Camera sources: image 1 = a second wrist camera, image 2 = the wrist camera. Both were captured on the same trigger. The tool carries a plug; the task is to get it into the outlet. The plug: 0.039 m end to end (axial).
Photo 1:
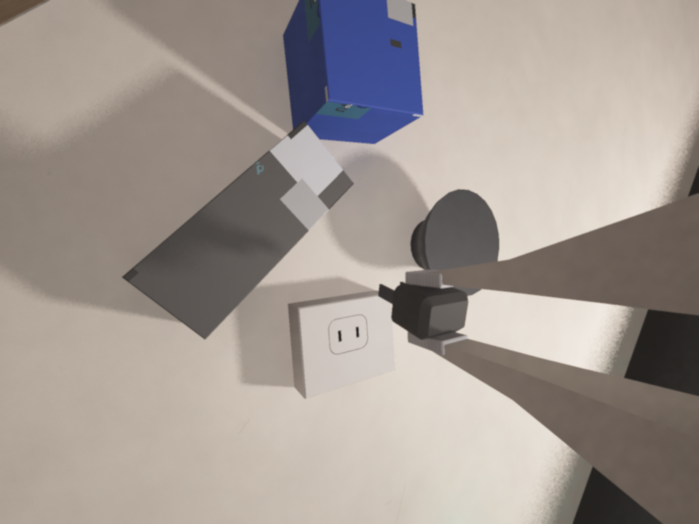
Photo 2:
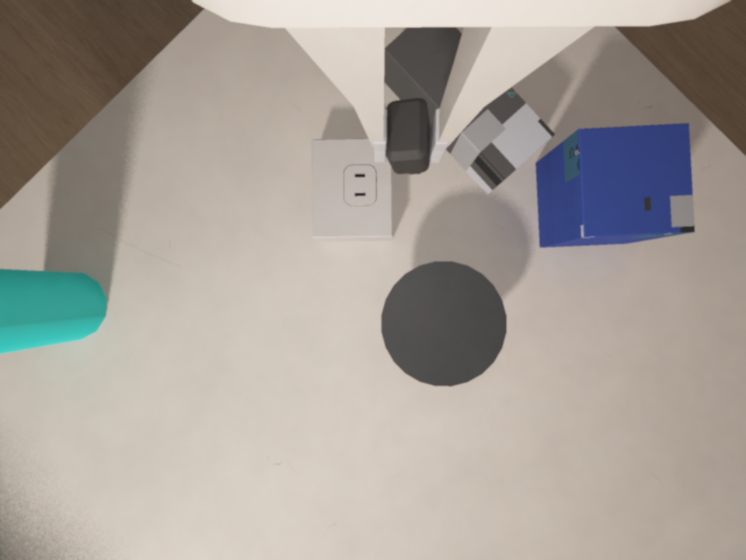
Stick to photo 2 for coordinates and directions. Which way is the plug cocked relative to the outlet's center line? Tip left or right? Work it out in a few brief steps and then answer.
Tip at [415, 161]
30 mm back along its center line: [407, 135]
If it were straight, that would be at [422, 135]
The difference has a component of 14.5 px left
At about 2.27 px/mm, that's 14.5 / 2.27 = 6.4 mm
Its tail end leans asin(6.4 / 30) = 12° that way, so its tip points right
Answer: Right
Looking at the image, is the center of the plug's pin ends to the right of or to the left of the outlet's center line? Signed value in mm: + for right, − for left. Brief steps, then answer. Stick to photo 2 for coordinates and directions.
Tip at [415, 161], outlet at [360, 184]
Gap along the axis ≈ 44.1 mm
Pushed straight in, it lands at [408, 186]
Its miss has a component of 48.7 px right
Scale that way ≈ 1.49 px/mm
Offset = 48.7 / 1.49 = 32.7 mm
Answer: 32.7
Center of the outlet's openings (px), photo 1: [348, 334]
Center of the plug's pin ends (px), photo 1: [389, 288]
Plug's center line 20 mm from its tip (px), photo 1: [416, 301]
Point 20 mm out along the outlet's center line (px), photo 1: [365, 341]
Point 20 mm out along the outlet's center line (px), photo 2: [357, 174]
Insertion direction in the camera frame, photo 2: [0.02, 0.01, 1.00]
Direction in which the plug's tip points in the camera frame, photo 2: [0.23, 0.01, 0.97]
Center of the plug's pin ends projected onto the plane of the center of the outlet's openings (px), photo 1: [347, 282]
